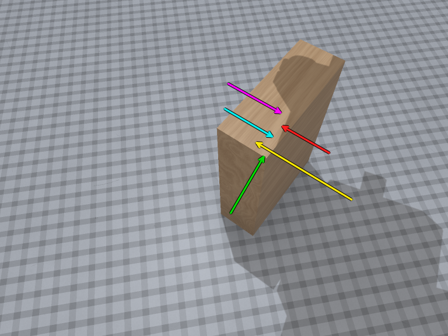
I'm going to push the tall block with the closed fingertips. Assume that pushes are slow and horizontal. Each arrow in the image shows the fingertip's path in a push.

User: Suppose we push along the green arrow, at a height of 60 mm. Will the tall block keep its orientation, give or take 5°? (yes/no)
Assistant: yes

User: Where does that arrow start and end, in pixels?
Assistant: From (230, 213) to (263, 156)
